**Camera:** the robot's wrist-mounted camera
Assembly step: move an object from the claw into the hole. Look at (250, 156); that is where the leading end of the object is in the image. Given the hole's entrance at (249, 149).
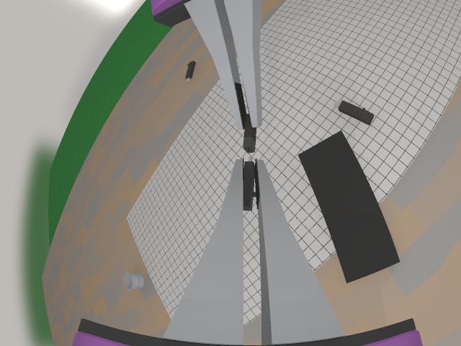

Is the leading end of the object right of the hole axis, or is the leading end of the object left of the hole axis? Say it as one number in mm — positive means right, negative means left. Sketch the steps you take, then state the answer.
Leading end at (250, 156), hole at (249, 149)
Gap along the axis ≈ 5.3 mm
Pushed straight in, it lands at (251, 149)
Its miss has a component of 2.2 px right
Scale that way ≈ 1.43 px/mm
Offset = 2.2 / 1.43 = 1.5 mm
Answer: 1.5
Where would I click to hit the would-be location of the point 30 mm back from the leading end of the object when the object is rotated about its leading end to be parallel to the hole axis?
(247, 197)
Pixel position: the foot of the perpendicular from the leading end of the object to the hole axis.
(248, 156)
